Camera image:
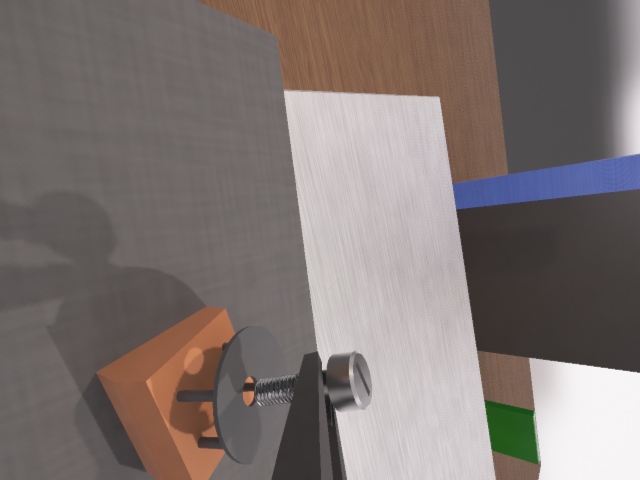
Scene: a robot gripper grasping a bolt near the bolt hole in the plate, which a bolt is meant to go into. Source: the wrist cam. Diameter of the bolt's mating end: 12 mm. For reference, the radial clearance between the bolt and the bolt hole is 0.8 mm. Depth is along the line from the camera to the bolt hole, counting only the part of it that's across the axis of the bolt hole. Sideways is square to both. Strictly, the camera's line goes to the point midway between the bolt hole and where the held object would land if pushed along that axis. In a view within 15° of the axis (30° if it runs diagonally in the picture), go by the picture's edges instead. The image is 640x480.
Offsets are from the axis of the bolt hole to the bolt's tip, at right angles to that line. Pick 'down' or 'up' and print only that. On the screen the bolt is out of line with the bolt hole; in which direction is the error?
down
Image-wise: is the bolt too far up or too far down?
Too far down
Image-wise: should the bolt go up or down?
Up
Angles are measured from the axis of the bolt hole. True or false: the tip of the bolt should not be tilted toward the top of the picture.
False
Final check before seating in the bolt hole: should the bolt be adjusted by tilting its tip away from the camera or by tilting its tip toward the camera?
It should be adjusted by tilting its tip 3.6° toward the camera.
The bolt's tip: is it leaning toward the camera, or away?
away
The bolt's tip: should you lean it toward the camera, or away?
toward
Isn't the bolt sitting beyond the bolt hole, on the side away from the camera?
No
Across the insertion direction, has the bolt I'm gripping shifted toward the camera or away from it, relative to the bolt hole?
It has shifted toward the camera.
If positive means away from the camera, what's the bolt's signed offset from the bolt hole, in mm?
-5 mm
